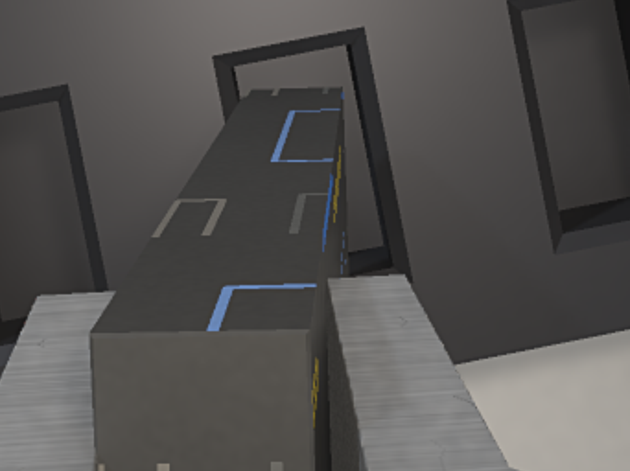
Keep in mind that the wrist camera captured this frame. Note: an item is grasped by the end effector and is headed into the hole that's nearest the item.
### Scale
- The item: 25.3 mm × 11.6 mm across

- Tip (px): [298, 191]
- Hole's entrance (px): [313, 170]
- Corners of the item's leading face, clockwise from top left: [247, 89], [342, 86], [349, 292], [255, 293]
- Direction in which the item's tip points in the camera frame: [0.05, -0.07, 1.00]
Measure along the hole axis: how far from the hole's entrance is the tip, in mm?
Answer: Unclear when looking along the axis: probably 1 to 18 mm. A look from the side would settle it.
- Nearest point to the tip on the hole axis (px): [315, 178]
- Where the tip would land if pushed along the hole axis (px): [297, 181]
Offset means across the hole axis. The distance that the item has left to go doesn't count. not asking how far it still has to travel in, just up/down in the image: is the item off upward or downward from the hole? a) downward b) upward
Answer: a
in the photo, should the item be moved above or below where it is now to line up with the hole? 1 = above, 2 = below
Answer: 1
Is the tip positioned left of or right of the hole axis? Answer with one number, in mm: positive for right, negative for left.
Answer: -2.0
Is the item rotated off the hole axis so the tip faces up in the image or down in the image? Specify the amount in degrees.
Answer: 3° up
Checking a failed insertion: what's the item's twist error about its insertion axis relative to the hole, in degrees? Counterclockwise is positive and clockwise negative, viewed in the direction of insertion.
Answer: -9°
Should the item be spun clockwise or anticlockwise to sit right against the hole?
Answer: anticlockwise
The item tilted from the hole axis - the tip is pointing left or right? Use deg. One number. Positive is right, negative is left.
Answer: 5
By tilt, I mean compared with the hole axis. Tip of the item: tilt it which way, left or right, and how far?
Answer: 5° to the left
